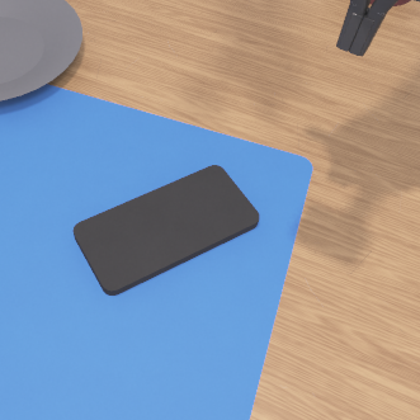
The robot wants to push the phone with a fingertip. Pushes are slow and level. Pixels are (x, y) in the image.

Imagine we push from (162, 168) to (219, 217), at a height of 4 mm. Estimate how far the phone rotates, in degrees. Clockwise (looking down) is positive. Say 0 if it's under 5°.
37
